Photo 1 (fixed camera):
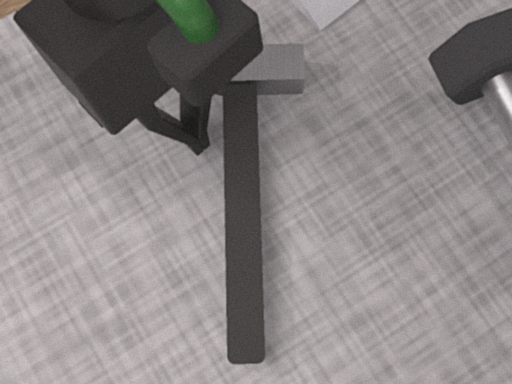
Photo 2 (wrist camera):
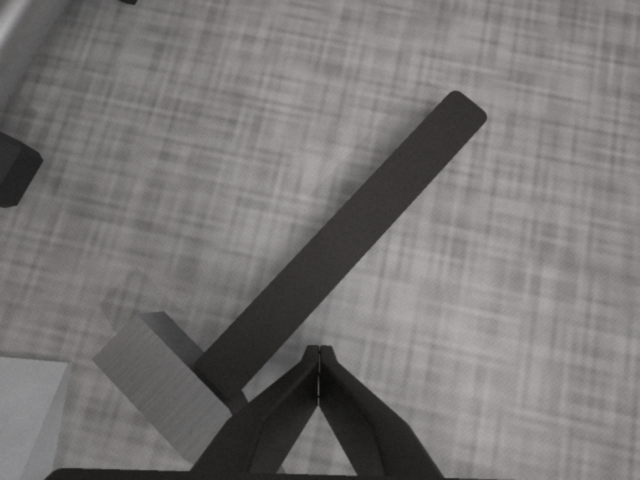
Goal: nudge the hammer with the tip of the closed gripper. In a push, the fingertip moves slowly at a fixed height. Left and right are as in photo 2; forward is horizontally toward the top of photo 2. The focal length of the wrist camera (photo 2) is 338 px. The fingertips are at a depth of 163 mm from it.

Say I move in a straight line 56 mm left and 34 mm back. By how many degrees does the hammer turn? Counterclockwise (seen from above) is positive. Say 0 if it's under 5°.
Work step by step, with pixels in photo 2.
The push goes from (319, 366) to (199, 443).
In photo 2, it goes mostly left.
The center of mass is at (209, 377). Projected to the push's height, it's at (213, 374).
The push's line passes below the center of mass.
Pushing left, below the center of mass, turns it clockwise.
Answer: -32
